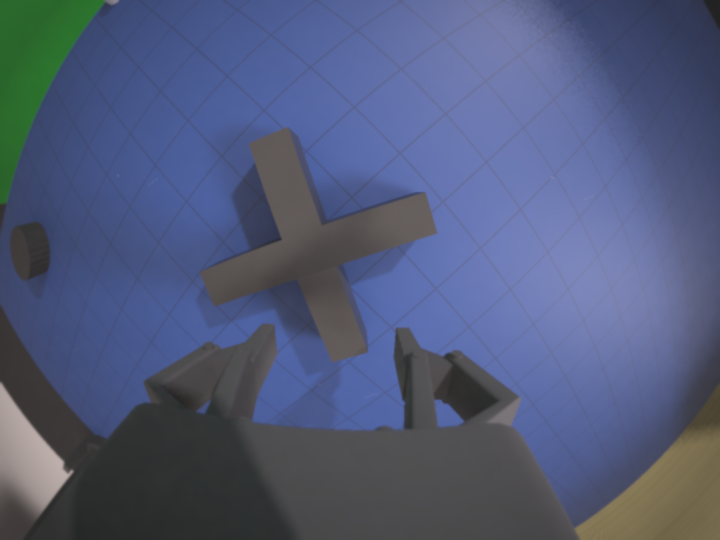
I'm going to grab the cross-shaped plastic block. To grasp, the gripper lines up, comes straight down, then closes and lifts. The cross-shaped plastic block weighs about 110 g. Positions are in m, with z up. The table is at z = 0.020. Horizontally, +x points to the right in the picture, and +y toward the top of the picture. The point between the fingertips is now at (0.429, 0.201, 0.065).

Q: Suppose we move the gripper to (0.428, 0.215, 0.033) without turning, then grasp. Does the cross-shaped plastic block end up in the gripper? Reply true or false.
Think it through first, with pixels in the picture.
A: Open fingertips: (286, 290) and (387, 293)
Their height above the table: 0.013 m
Way in: a finger hits the cross-shaped plastic block at (280, 283).
Answer: false
